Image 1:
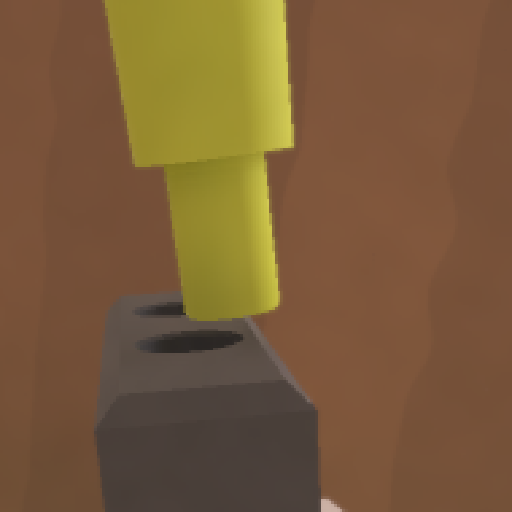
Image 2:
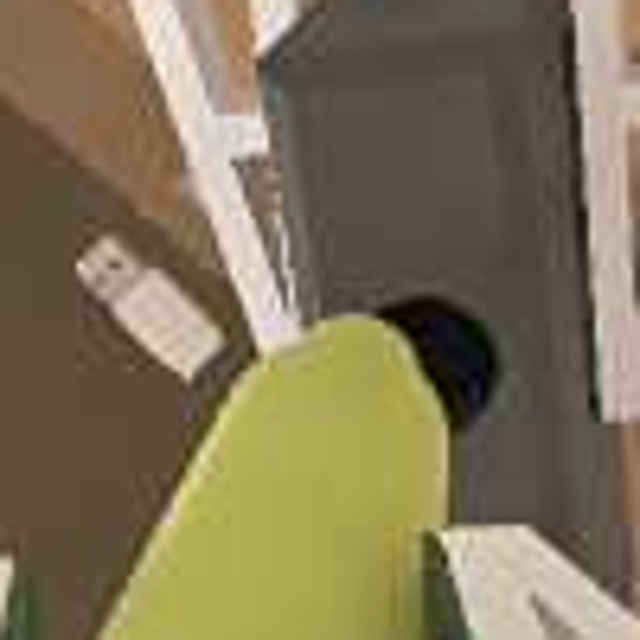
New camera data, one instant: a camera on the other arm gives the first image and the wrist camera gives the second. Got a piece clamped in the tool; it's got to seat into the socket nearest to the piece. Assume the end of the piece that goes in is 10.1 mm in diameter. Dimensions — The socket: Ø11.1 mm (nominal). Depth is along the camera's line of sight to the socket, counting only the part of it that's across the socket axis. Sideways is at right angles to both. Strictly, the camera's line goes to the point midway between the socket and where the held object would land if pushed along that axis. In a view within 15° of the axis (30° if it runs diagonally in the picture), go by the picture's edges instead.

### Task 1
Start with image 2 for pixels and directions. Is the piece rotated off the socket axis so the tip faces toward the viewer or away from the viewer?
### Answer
away
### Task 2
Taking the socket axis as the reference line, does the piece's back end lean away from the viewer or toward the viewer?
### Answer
toward
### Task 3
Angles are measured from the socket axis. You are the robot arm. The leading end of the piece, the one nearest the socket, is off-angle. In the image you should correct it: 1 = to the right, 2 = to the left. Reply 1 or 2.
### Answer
1
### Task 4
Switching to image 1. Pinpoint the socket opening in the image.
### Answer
[188, 341]
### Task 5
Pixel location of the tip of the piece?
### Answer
[232, 310]
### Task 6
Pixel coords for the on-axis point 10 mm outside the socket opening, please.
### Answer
[180, 245]
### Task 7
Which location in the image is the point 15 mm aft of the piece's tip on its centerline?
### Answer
[214, 159]
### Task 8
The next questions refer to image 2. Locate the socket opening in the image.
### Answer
[425, 370]
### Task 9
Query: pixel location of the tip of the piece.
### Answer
[354, 377]
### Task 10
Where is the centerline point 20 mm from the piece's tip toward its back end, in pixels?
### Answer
[327, 469]
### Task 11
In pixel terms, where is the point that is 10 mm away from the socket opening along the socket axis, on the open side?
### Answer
[409, 413]
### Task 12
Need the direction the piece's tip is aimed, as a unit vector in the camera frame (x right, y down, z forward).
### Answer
[0.08, -0.44, 0.90]
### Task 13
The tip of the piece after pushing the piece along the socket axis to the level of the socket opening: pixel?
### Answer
[360, 365]
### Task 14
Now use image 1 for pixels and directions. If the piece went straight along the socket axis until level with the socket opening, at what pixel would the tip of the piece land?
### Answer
[234, 338]
